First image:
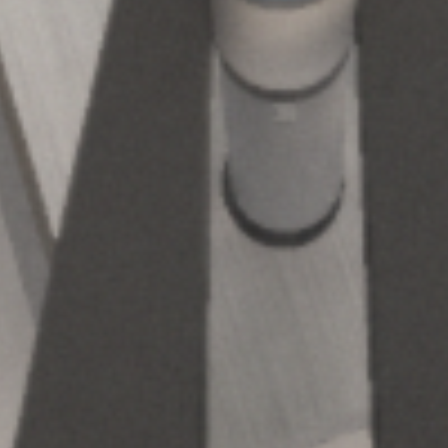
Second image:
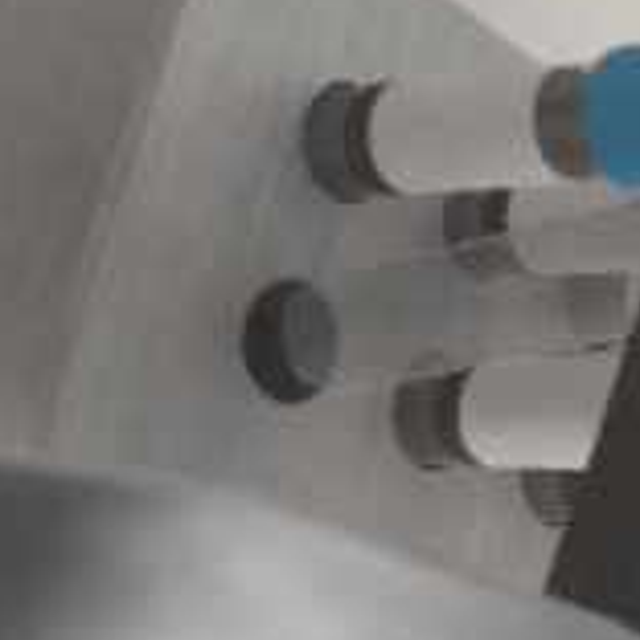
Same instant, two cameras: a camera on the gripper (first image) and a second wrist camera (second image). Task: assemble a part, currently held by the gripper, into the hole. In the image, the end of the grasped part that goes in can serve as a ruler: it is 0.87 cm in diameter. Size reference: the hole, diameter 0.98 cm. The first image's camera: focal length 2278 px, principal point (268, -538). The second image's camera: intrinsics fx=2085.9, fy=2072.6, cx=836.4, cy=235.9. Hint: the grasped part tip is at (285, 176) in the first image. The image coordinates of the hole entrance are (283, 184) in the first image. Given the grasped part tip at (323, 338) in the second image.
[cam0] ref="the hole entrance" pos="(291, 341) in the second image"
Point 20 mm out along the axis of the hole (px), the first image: (317, 139)
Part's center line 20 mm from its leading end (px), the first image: (284, 107)
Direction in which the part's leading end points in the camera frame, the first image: [0.01, 0.51, 0.86]
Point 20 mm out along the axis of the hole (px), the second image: (491, 337)
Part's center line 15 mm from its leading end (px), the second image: (466, 305)
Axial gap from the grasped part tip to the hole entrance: 4 mm
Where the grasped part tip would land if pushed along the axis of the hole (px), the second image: (289, 338)
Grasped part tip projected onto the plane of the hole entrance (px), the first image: (280, 183)
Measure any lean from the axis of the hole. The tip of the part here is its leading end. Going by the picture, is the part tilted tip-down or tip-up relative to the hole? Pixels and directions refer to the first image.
tip-down
